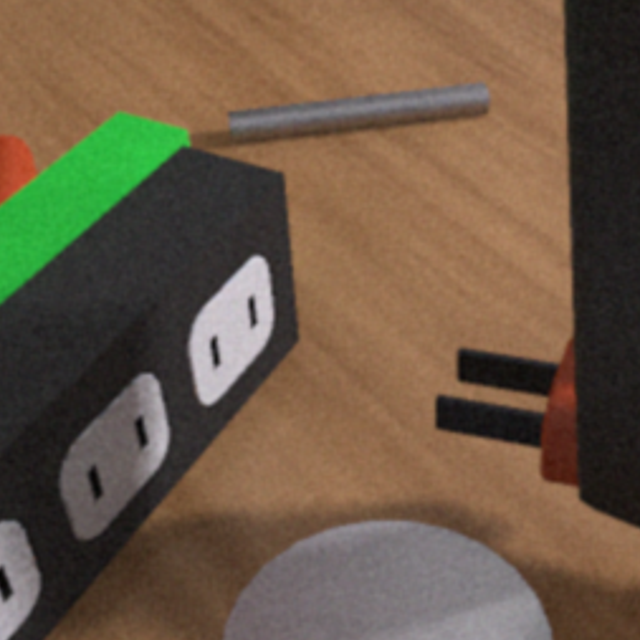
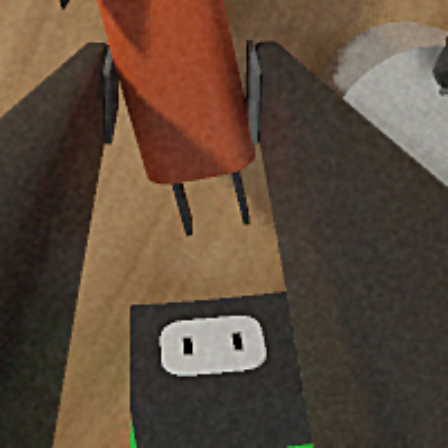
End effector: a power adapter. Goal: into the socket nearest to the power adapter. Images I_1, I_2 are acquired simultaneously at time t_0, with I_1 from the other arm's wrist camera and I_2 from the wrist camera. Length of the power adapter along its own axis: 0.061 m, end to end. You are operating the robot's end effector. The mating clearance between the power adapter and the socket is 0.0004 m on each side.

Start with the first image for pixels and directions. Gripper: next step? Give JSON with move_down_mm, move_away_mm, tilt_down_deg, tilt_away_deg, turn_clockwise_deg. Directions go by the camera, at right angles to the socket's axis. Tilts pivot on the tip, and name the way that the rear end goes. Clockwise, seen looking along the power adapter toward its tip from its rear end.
{"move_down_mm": 2.4, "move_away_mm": 6.1, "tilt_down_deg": 8, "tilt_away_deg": -4, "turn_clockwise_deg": -3}
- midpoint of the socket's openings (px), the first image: (234, 331)
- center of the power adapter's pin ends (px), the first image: (446, 387)
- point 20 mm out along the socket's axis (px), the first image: (330, 363)
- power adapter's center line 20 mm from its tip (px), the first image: (567, 408)
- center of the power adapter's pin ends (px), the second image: (217, 222)
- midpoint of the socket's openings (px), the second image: (212, 343)
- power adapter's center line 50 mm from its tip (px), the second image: (167, 22)
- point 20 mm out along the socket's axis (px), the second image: (209, 286)
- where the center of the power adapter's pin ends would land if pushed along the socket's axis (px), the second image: (225, 358)
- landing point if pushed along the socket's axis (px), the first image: (222, 313)
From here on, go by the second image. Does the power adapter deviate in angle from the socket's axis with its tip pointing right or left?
right
